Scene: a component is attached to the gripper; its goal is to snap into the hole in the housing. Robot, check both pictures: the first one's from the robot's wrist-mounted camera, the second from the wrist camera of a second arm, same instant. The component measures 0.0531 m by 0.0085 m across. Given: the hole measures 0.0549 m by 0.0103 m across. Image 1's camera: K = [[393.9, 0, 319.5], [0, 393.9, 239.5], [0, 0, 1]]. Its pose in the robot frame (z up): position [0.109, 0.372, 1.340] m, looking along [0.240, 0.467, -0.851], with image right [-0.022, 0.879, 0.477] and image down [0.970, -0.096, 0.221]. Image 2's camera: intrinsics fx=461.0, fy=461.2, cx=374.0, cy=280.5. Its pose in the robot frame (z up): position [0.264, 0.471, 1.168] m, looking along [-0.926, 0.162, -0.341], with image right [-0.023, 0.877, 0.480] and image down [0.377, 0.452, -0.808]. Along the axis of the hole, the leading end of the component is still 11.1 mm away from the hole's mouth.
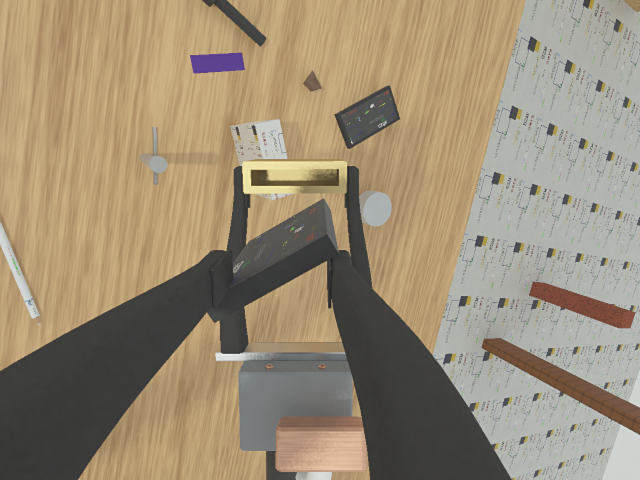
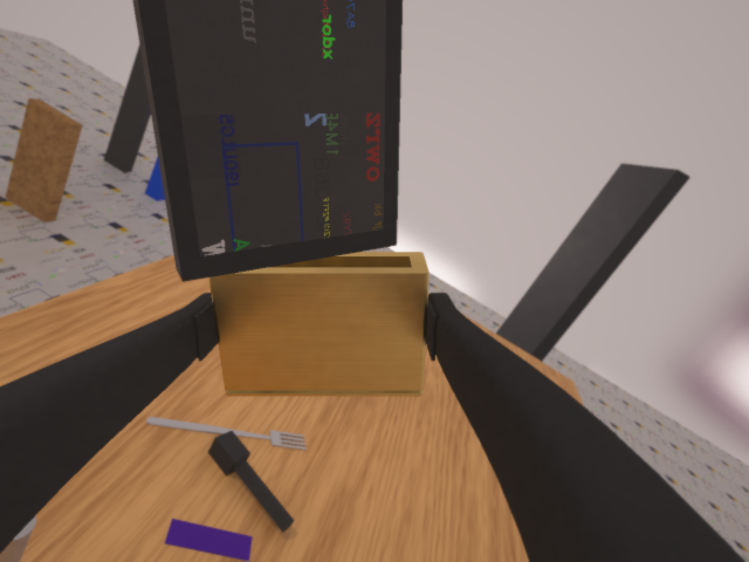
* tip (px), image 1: [289, 225]
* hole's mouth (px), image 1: [294, 177]
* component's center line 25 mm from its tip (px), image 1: [286, 234]
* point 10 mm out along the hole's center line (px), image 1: [293, 178]
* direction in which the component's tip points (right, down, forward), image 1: [0.00, -0.23, 0.97]
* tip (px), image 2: [295, 256]
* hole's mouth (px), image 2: [321, 261]
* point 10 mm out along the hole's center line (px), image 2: [320, 230]
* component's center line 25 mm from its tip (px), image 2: [289, 150]
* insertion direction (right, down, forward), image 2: [0.00, 0.93, 0.37]
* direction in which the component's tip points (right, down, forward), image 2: [-0.01, 0.93, 0.37]
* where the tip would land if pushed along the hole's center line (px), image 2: [298, 298]
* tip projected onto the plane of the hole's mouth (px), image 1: [290, 222]
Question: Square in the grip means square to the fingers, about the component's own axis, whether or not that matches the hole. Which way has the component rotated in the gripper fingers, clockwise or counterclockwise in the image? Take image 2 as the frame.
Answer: Counterclockwise
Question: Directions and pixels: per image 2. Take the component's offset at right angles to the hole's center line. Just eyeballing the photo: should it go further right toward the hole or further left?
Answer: It should go further right.
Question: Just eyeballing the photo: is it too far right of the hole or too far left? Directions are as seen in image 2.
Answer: It's too far left.
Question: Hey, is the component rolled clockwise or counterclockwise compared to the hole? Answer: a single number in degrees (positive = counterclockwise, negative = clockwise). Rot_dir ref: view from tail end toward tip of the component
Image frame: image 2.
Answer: 30
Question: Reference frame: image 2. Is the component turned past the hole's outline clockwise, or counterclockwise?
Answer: counterclockwise
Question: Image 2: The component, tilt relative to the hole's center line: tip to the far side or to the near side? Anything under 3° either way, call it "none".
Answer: none
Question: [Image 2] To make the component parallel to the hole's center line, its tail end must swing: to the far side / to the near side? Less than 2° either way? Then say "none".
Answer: none
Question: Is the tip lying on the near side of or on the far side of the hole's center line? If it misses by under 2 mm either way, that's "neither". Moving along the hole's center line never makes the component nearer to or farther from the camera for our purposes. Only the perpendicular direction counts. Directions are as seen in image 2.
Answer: near side
